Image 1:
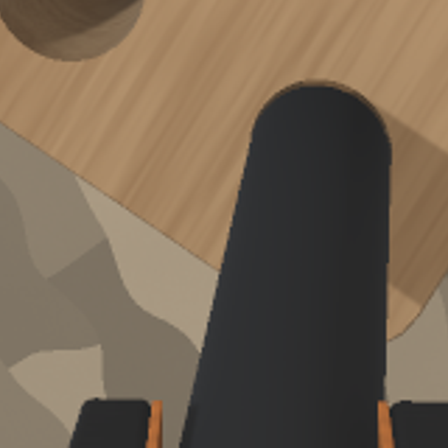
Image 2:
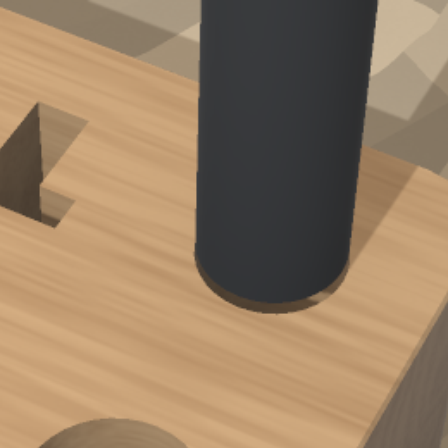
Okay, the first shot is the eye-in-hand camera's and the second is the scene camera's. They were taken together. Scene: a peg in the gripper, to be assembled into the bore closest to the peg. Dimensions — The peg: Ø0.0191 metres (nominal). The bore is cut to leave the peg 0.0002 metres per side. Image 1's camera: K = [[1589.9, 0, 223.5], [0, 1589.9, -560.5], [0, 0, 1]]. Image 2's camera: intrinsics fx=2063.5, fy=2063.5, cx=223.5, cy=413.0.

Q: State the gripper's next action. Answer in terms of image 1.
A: It's lined up and straight, so push it straight in.
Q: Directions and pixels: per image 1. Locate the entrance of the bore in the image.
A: (320, 151)
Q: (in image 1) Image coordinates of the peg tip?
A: (320, 151)
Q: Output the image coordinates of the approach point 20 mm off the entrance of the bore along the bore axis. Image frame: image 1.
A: (311, 220)
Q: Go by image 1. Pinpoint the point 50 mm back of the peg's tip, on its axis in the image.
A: (294, 355)
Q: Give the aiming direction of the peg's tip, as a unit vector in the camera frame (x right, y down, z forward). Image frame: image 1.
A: [0.12, 0.02, 0.99]
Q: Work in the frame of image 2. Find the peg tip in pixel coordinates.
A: (271, 252)
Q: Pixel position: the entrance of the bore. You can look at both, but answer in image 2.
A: (272, 253)
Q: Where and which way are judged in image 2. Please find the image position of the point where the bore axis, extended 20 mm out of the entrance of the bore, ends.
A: (280, 140)
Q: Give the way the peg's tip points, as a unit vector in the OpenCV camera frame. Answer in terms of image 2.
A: [-0.03, 0.59, 0.80]
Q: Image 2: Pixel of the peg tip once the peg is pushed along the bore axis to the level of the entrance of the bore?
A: (271, 253)
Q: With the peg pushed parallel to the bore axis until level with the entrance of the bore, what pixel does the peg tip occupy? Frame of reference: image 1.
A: (320, 150)
